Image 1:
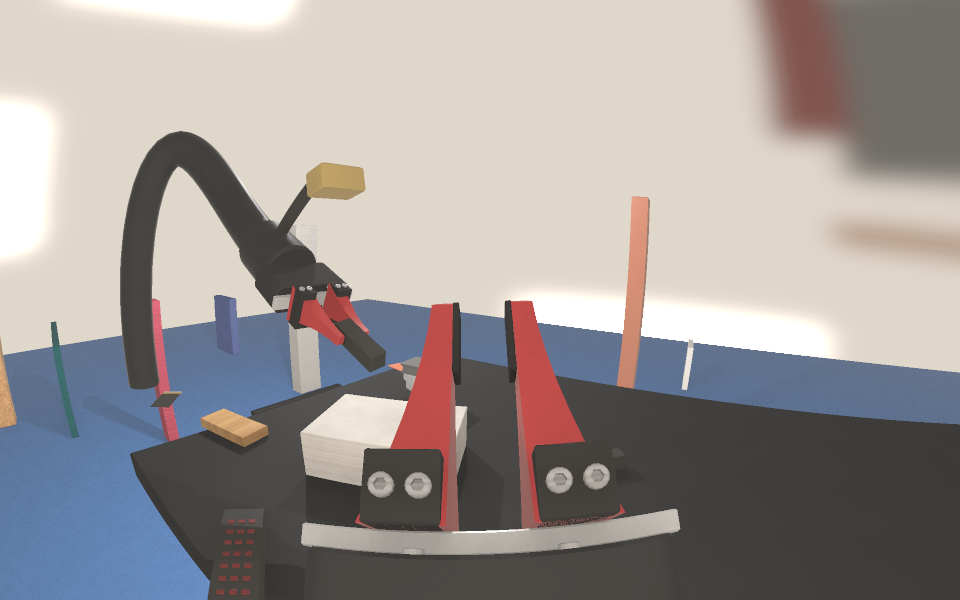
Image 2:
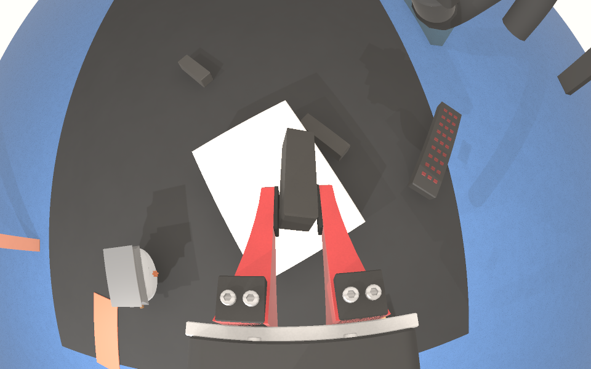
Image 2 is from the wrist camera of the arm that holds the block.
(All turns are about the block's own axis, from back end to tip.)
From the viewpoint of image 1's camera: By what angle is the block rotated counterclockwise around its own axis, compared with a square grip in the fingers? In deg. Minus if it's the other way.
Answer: 14
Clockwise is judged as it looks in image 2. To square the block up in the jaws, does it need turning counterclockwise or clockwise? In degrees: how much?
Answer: Counterclockwise, 14°
